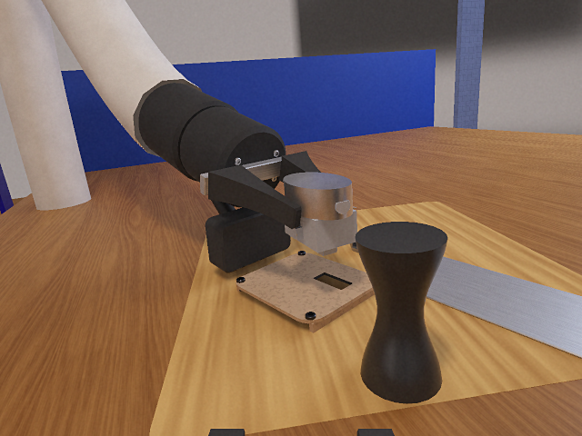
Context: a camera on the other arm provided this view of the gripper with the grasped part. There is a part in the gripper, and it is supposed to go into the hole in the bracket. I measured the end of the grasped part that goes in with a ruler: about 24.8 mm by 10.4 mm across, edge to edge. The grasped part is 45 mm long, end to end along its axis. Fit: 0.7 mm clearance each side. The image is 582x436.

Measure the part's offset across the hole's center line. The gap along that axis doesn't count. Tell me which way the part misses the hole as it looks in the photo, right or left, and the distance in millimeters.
Left, 7 millimeters
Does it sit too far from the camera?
No.
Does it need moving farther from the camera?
Yes.
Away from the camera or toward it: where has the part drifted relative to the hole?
Toward it
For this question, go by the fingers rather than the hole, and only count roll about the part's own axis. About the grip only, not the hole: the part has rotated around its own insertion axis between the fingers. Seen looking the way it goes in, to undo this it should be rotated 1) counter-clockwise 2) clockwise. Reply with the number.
1
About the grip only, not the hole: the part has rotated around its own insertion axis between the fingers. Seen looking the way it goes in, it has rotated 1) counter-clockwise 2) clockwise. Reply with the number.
2
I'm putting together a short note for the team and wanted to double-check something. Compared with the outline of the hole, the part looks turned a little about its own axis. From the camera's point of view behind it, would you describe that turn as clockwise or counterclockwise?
Clockwise
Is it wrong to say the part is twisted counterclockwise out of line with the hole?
Yes
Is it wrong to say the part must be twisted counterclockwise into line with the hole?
No
